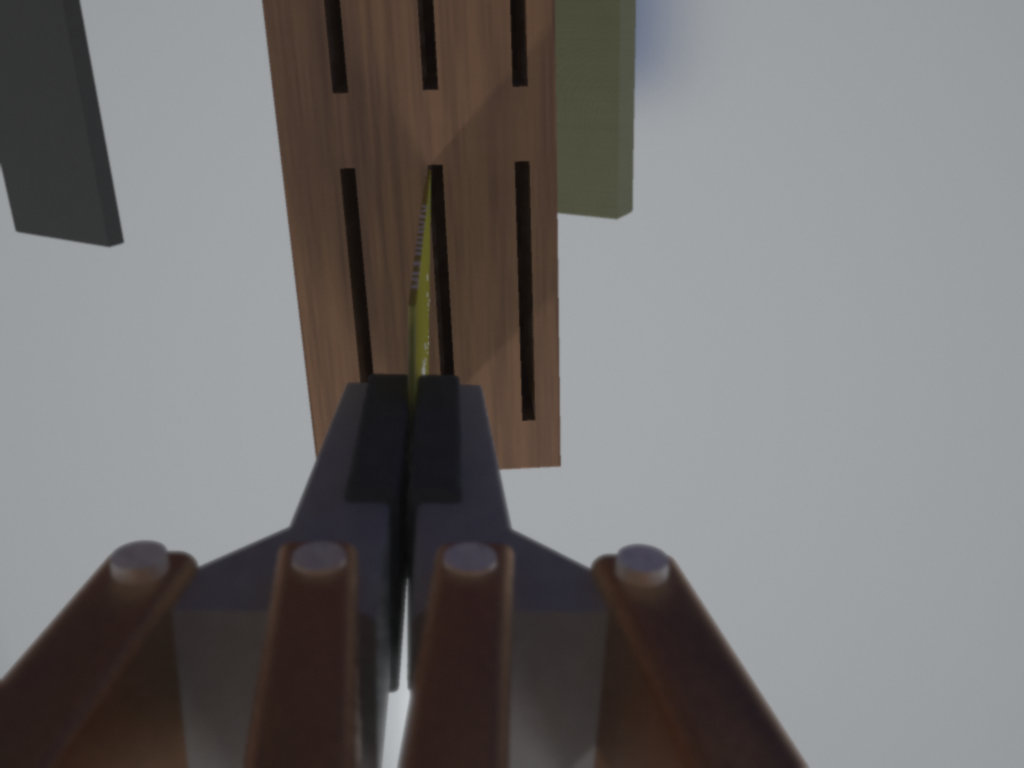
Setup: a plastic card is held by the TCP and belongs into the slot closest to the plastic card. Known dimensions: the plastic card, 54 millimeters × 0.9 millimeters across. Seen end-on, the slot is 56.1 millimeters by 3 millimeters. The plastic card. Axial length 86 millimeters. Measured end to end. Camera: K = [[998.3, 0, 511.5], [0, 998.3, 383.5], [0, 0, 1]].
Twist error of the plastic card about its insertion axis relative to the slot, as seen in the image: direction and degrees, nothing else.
clockwise 4.2°
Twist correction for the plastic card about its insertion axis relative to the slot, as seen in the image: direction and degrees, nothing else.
counterclockwise 4.2°
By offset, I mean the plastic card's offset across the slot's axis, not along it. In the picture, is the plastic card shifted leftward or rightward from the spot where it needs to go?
It's shifted leftward.
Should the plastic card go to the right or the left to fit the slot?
It should go to the right.
